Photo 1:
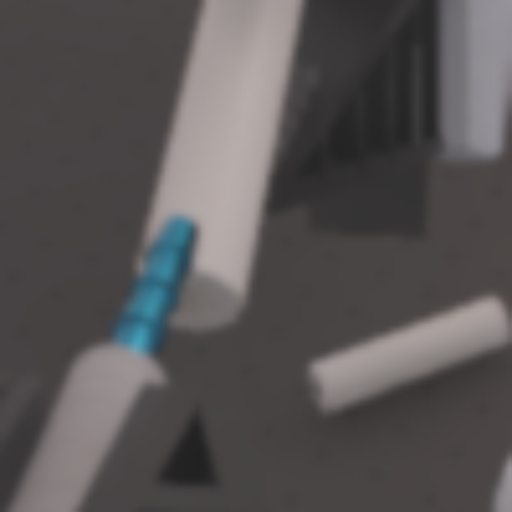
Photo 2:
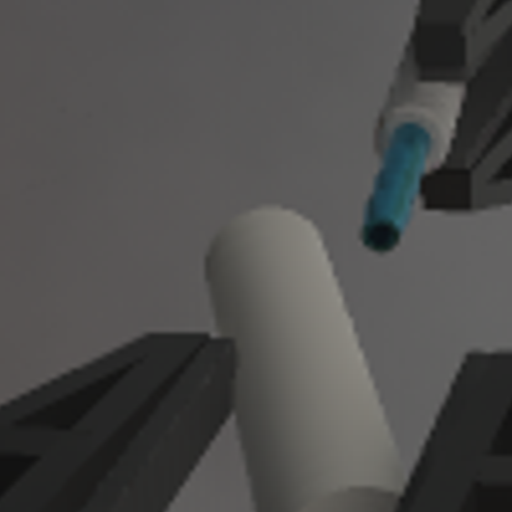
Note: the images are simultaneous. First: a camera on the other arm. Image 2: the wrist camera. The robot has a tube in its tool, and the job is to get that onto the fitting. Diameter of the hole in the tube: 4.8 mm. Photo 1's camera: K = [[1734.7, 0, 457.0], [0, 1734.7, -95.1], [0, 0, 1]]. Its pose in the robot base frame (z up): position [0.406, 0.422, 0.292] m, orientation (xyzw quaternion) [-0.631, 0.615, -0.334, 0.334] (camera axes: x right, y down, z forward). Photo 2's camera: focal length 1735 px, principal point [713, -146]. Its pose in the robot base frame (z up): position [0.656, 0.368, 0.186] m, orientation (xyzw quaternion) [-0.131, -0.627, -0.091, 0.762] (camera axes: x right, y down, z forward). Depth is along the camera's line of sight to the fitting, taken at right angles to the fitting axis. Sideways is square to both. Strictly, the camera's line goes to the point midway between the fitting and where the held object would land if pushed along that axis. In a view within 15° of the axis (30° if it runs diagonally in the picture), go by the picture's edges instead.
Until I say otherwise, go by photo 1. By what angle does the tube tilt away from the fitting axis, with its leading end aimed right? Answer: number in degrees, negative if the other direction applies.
+7
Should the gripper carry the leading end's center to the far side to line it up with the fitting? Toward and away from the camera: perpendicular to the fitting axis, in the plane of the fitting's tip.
no
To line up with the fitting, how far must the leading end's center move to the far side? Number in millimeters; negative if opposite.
-9.3
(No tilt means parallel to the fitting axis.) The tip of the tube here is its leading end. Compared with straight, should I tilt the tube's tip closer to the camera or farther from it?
Closer to the camera.
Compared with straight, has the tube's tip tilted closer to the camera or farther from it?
Farther from the camera.
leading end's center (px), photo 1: [187, 300]
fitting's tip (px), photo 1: [181, 230]
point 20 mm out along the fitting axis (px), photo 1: [229, 113]
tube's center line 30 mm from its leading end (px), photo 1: [241, 57]
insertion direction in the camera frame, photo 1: [-0.09, 0.41, -0.91]
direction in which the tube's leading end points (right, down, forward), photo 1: [-0.08, 0.69, -0.72]
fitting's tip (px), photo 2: [380, 234]
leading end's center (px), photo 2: [264, 260]
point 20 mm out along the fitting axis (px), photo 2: [342, 352]
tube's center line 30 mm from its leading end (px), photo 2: [317, 447]
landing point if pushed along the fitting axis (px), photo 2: [270, 246]
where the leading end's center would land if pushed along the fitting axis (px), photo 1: [180, 318]
